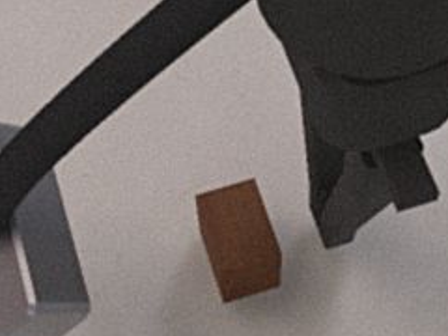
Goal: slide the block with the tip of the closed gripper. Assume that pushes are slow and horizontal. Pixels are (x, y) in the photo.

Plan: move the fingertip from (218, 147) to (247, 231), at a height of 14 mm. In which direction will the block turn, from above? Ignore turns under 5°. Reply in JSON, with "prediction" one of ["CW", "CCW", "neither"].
{"prediction": "CW"}
